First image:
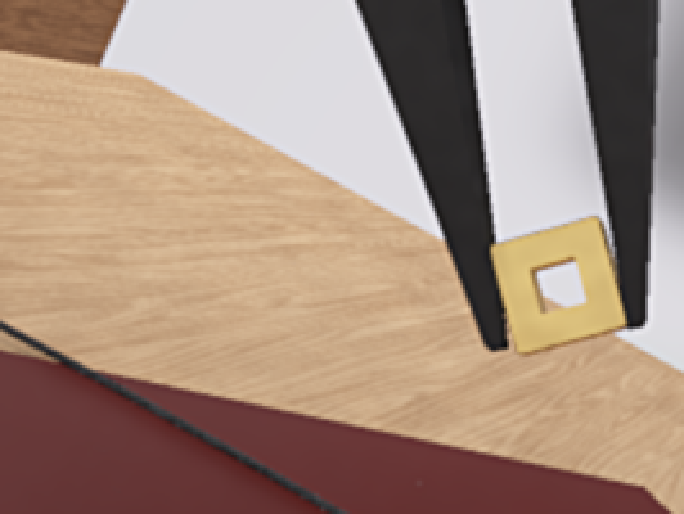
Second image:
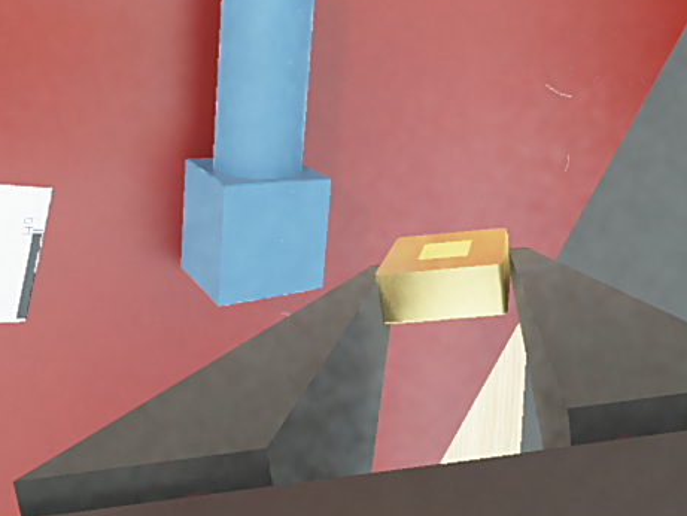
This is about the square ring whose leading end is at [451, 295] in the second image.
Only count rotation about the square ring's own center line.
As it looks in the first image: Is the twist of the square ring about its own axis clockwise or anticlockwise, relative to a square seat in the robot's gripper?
Anticlockwise

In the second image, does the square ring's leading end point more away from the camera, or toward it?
Away

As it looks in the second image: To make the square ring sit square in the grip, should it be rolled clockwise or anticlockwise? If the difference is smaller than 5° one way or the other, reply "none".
Anticlockwise

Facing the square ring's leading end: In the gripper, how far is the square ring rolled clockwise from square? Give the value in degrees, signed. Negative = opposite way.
-6

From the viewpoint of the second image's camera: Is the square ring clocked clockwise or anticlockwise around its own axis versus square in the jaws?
Clockwise
